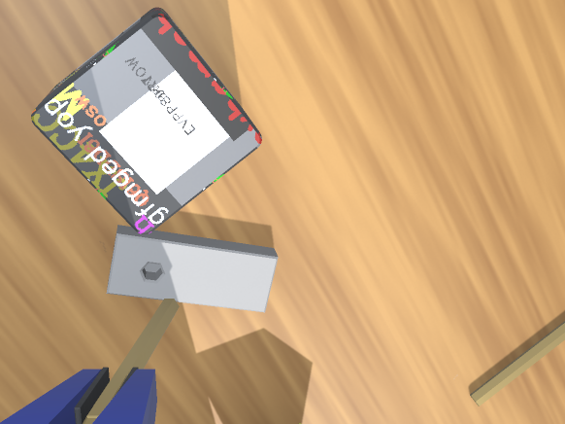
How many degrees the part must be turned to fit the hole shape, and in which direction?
14° clockwise
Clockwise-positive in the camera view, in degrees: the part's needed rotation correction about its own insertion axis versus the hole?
14°
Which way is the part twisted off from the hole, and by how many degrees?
Counterclockwise, 14°
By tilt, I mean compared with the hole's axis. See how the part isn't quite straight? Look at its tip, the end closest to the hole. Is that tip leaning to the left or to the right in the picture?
Right
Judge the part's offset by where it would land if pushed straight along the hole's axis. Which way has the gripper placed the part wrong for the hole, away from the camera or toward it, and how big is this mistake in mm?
Away from the camera, 8.8 mm.
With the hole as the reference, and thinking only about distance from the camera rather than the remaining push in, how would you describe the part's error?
Further from the camera than the target
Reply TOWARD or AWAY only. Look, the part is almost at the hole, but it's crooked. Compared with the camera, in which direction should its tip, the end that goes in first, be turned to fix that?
TOWARD
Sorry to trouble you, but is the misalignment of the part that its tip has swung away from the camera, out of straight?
Yes
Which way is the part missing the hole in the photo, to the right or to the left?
It's missing it to the right.
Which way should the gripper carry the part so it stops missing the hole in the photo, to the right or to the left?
It should carry it to the left.
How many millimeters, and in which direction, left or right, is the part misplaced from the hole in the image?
5.5 mm, right
